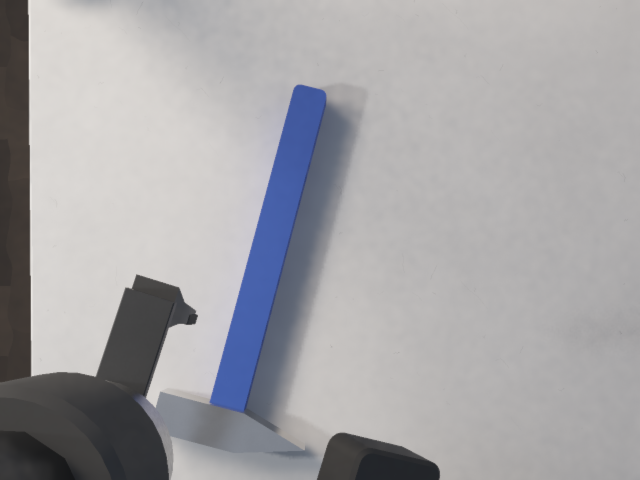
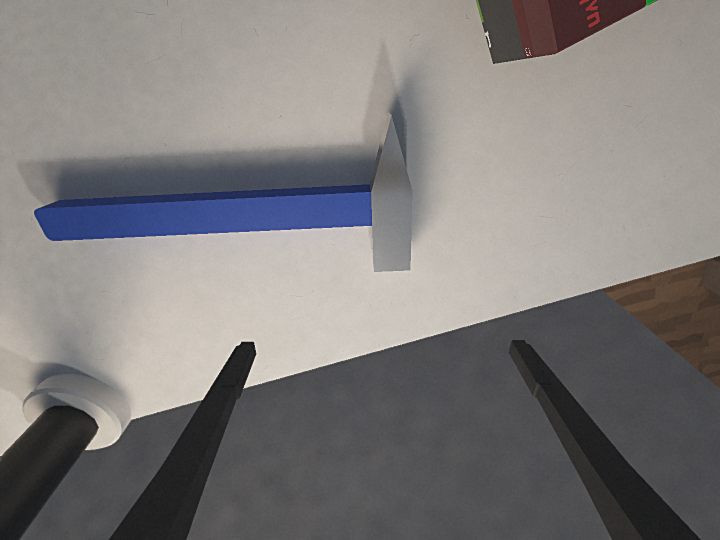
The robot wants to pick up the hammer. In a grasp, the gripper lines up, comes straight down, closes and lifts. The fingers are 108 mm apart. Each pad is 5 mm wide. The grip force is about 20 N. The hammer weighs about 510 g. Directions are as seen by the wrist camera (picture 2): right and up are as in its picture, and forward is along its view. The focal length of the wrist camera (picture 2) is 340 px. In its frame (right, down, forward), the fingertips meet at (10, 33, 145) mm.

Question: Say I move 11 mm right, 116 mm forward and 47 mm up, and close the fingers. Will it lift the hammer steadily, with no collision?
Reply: Yes.

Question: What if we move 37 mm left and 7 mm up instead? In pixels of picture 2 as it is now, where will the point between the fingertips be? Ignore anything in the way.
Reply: (295, 329)

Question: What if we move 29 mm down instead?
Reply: (382, 415)

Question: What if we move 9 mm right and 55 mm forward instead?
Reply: (392, 325)

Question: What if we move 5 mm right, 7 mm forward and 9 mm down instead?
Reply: (393, 364)

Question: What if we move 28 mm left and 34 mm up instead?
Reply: (315, 266)

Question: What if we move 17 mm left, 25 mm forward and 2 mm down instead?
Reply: (344, 339)

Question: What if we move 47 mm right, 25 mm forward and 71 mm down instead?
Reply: (474, 478)

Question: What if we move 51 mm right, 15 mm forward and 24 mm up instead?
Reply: (489, 289)
